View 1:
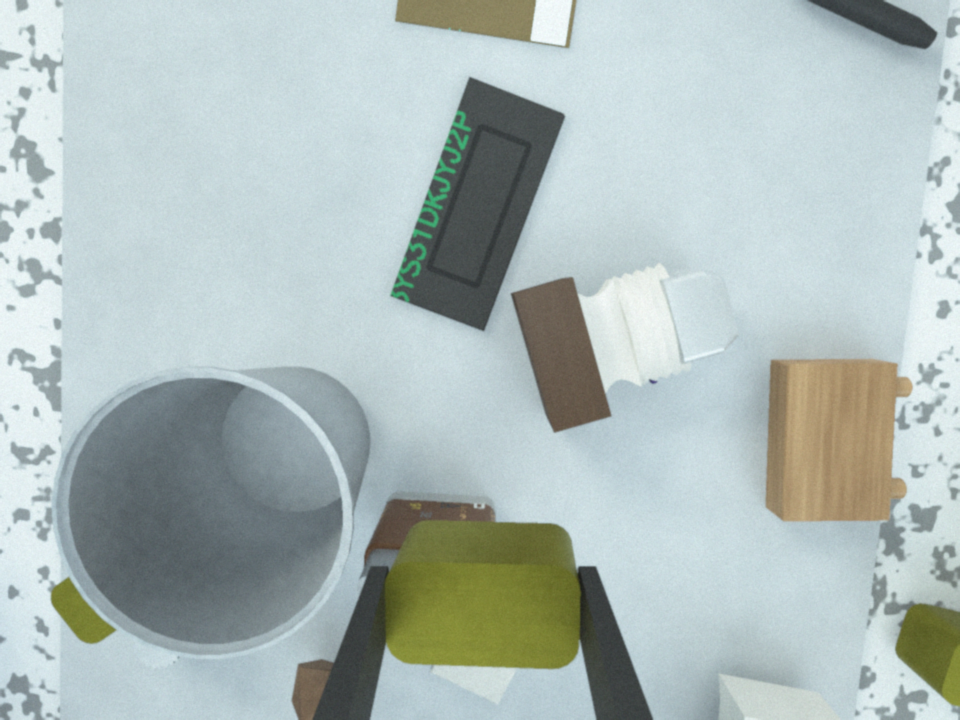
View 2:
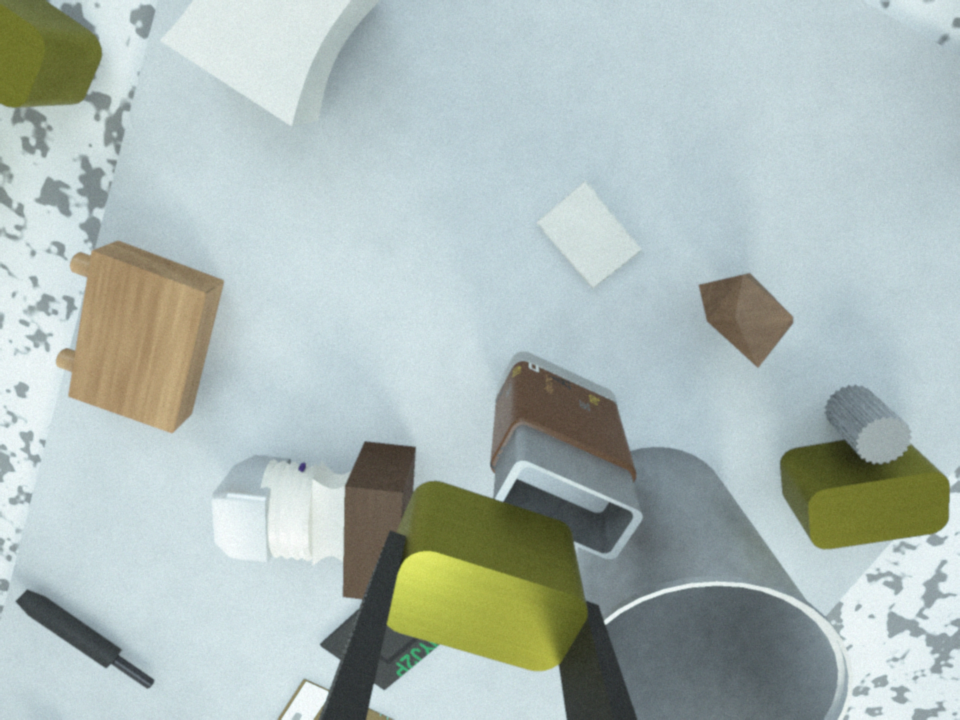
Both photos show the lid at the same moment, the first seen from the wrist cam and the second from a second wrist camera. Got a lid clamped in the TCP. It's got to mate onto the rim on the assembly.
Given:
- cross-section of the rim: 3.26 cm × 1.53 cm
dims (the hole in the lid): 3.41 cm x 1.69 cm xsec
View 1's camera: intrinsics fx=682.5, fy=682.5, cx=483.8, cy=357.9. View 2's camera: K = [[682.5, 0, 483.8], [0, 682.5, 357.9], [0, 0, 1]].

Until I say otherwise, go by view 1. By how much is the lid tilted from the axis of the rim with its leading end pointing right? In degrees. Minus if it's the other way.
+4

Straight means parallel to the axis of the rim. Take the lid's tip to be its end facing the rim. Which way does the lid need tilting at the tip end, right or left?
Left

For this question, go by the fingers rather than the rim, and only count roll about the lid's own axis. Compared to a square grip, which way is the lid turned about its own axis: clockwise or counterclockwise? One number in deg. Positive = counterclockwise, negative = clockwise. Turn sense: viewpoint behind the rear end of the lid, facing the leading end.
0

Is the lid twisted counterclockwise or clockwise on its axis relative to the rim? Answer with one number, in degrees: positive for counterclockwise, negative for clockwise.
+3

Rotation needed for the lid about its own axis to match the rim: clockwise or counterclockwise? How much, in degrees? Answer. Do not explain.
3 deg clockwise

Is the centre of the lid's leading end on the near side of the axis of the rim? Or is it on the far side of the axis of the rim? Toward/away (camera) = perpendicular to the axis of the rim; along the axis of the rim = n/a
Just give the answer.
Near side

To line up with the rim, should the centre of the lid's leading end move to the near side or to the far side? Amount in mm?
14 mm to the far side
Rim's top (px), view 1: x=423, y=610
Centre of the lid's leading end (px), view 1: x=488, y=565
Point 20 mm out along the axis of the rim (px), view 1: x=415, y=655
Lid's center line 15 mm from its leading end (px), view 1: x=484, y=594
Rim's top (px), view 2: x=567, y=511
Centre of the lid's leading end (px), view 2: x=484, y=536
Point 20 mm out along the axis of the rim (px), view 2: x=573, y=568
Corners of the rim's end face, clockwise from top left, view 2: x=518, y=457, x=646, y=513, x=613, y=562, x=489, y=509
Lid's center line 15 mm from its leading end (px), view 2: x=484, y=581
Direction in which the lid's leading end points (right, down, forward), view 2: [-0.01, -0.40, 0.92]
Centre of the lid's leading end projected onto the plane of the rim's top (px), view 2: x=484, y=529
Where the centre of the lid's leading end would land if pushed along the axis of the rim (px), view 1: x=488, y=560

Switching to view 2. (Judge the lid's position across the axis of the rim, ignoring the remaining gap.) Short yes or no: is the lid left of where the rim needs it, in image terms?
Yes
